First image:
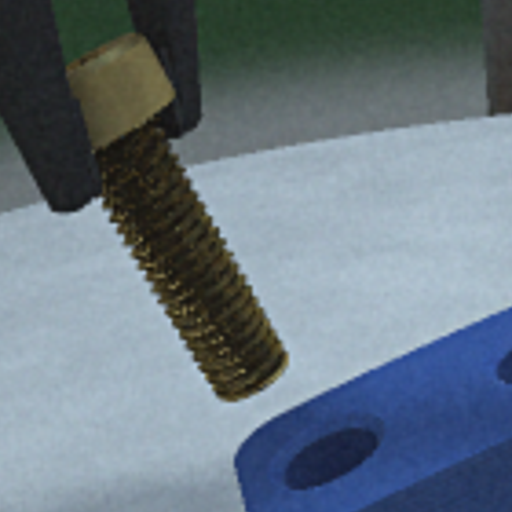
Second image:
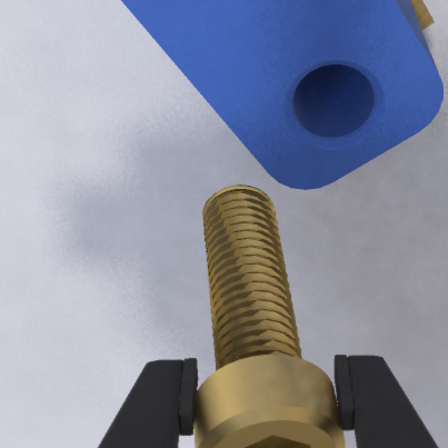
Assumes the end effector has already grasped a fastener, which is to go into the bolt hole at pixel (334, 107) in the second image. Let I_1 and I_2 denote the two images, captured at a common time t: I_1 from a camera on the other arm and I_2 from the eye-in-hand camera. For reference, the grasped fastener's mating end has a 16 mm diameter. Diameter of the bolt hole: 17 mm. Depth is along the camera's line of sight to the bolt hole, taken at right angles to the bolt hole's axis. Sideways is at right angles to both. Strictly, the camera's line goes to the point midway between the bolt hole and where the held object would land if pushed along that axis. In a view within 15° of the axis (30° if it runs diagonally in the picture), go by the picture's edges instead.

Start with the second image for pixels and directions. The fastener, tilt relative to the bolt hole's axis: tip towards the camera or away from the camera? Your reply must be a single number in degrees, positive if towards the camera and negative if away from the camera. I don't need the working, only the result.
1
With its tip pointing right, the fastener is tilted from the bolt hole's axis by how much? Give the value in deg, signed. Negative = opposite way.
-2
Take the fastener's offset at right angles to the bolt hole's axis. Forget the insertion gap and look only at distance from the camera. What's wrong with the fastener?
Too far from the camera.
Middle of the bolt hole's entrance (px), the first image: (325, 449)
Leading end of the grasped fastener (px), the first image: (253, 377)
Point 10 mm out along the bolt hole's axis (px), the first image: (301, 401)
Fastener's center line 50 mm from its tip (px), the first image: (121, 150)
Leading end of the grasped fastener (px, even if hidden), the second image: (238, 212)
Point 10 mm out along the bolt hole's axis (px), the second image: (340, 133)
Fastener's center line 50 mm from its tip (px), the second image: (262, 385)
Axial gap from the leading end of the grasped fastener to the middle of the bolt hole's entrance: 5.0 mm
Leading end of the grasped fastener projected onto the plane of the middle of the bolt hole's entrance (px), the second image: (238, 199)
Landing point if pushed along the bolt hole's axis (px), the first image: (264, 398)
